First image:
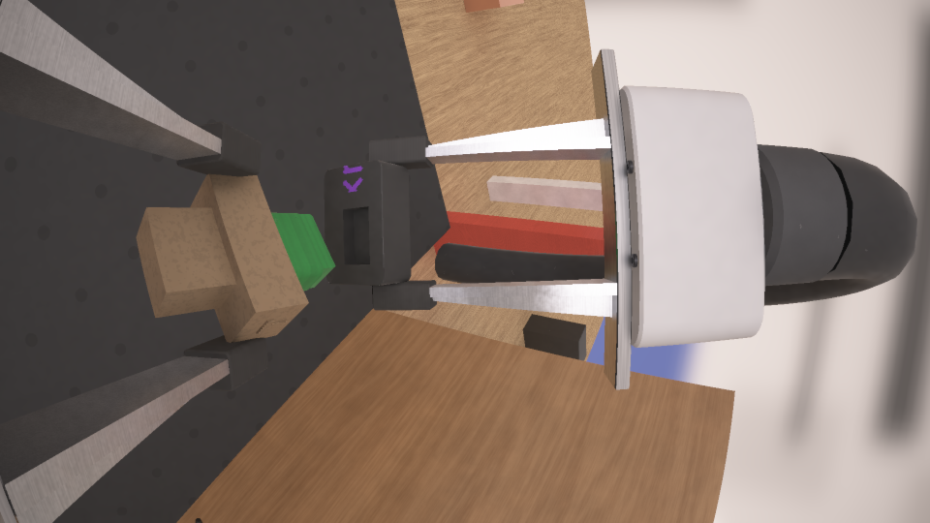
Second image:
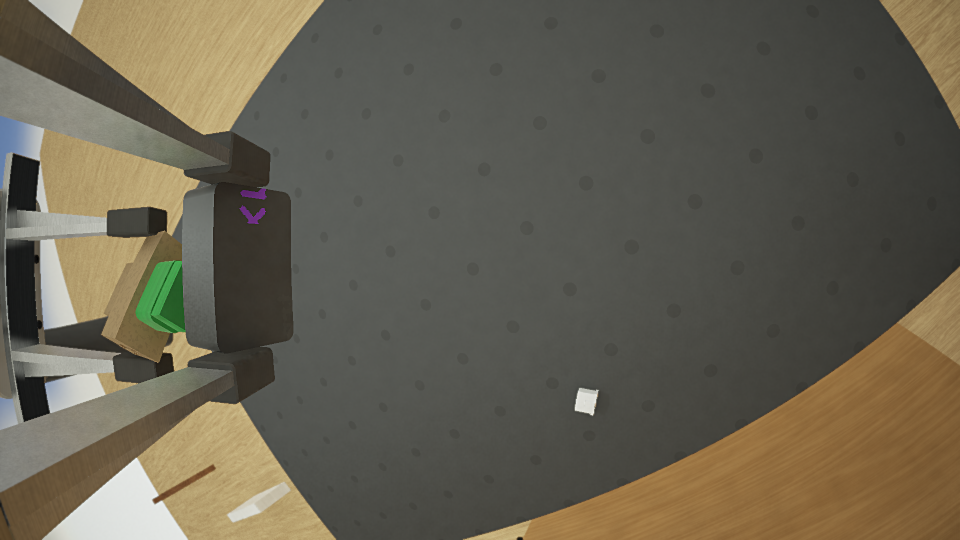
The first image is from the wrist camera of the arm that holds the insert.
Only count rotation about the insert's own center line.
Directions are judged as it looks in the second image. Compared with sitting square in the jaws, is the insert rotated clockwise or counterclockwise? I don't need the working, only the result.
clockwise
